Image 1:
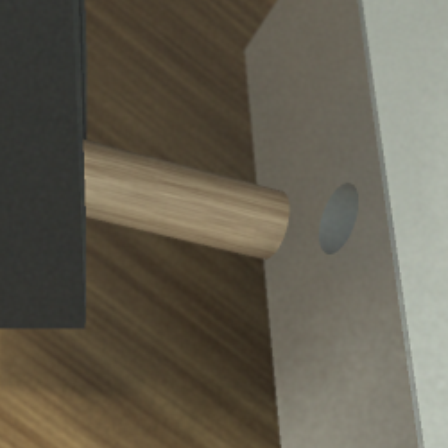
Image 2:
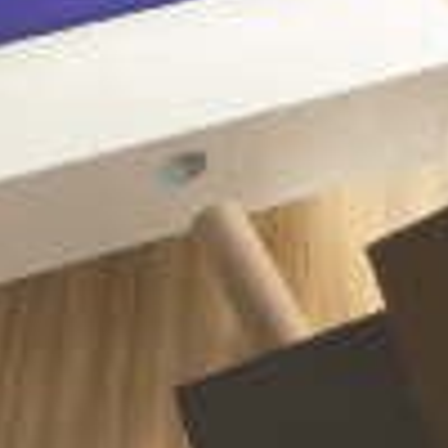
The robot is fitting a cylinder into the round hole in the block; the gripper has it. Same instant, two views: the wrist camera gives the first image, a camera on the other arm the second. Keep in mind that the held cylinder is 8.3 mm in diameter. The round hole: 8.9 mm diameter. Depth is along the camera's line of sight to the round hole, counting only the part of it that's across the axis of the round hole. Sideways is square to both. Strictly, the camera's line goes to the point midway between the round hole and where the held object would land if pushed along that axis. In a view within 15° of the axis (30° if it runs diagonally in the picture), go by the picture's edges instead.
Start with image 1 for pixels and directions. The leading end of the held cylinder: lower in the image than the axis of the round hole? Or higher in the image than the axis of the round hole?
Lower
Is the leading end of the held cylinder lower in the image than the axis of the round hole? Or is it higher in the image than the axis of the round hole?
Lower
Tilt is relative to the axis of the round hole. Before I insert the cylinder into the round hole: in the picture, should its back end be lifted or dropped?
Lifted
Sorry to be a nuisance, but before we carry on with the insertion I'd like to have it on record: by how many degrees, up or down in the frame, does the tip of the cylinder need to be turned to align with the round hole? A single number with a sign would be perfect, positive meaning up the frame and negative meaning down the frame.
-1.8°
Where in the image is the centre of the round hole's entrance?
(338, 218)
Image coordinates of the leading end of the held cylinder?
(272, 225)
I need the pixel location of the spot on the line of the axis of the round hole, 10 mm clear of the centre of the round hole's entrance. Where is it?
(270, 198)
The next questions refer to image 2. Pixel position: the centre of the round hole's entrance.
(181, 170)
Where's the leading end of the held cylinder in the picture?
(214, 217)
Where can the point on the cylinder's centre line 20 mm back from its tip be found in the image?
(275, 325)
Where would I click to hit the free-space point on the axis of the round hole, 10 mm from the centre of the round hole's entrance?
(209, 219)
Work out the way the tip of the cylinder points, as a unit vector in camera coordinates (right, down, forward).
[-0.33, -0.75, 0.57]
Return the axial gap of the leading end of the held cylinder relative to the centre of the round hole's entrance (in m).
0.009 m
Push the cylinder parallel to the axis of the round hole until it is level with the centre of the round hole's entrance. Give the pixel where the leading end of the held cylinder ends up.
(190, 176)
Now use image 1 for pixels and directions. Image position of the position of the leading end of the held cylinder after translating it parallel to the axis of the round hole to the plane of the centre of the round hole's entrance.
(330, 241)
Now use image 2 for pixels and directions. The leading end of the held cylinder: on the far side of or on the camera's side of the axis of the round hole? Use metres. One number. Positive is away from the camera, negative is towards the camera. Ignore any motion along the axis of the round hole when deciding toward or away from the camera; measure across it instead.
0.003
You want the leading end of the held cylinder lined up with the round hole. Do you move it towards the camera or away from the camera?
Towards
